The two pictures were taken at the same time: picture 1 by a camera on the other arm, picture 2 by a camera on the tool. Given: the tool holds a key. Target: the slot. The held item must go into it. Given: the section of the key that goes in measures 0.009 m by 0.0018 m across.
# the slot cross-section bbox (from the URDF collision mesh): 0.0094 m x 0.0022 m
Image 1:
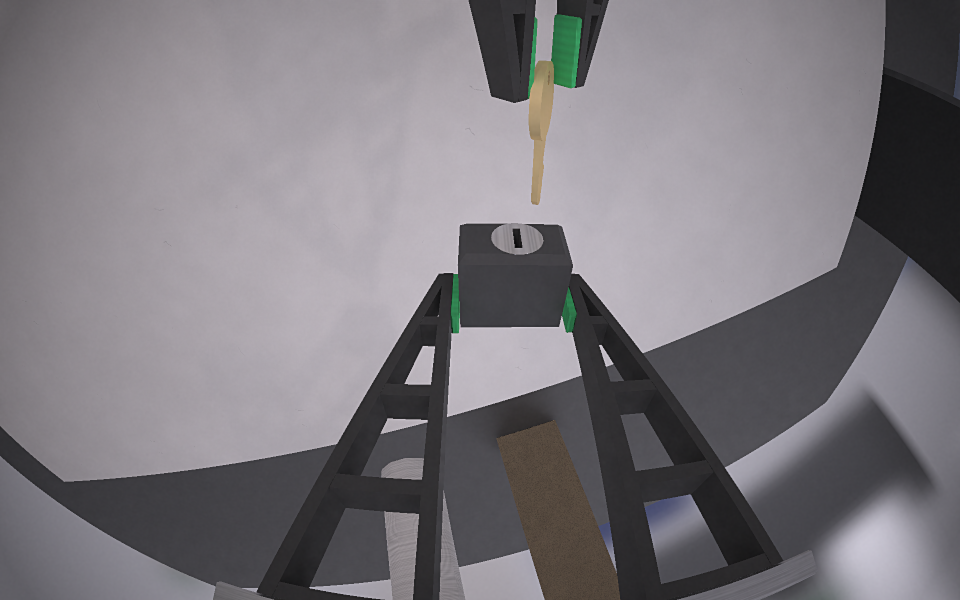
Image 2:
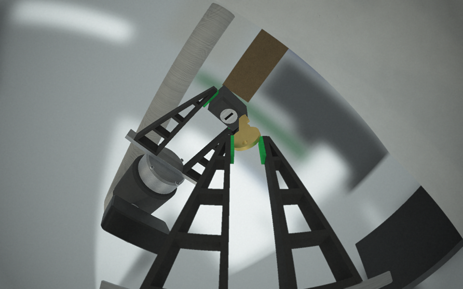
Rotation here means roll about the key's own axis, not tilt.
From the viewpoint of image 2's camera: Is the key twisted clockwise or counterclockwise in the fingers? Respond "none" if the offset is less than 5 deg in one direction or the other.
counterclockwise
